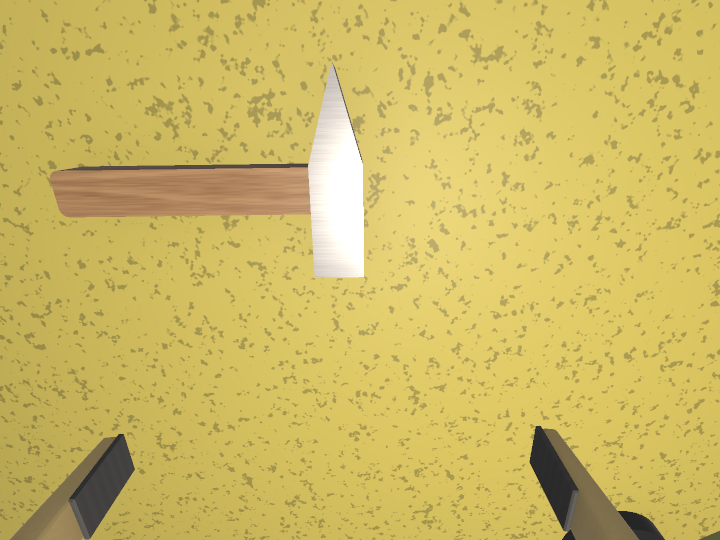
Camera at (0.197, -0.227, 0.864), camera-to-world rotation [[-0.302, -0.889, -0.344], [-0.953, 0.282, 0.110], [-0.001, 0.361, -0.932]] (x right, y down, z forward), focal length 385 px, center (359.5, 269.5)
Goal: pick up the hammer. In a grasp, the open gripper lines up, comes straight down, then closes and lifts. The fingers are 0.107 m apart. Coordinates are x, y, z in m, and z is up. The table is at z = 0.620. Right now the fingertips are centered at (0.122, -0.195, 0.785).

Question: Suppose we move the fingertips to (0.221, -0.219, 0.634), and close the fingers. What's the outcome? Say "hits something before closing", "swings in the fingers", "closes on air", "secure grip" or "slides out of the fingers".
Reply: swings in the fingers

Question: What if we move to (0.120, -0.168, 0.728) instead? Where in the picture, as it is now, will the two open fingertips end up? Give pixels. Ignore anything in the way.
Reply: (151, 359) and (409, 353)

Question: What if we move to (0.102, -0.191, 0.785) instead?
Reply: (153, 504) and (527, 497)

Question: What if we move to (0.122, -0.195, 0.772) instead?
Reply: (154, 416) and (513, 409)

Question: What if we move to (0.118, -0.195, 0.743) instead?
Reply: (198, 369) and (486, 363)

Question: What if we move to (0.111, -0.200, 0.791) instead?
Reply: (157, 495) and (567, 488)

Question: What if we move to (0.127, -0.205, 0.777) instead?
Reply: (169, 407) and (552, 400)

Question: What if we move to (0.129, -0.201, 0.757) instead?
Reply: (184, 363) and (512, 356)

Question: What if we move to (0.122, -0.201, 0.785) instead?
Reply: (151, 445) and (555, 438)
